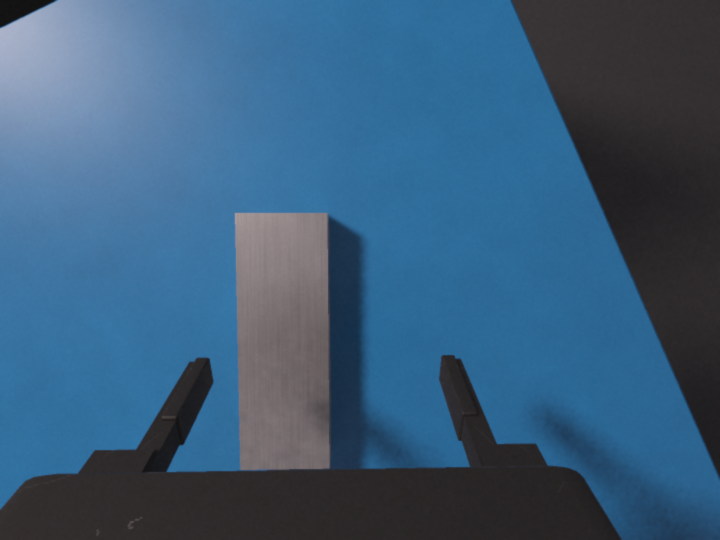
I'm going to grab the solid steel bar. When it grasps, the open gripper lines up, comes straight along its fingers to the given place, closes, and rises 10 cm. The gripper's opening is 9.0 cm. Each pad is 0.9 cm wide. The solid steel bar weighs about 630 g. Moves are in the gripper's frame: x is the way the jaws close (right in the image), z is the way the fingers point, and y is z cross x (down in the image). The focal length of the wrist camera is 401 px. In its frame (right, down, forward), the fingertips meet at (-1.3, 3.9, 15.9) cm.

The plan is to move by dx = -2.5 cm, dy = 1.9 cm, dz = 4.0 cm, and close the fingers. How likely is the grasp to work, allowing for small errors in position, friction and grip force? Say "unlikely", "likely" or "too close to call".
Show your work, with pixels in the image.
Open fingertips: (191, 351) and (370, 349)
Their height above the table: 0.6 cm
Way in: clear.
The fingers overlap it by 1.1 cm from their tips.
Width at the pads: 4.3 cm
Once gripped, the pads press on it head-on.
Weight: about 630 g
Center of mass: (285, 339)
The pads can hold that.
Answer: likely
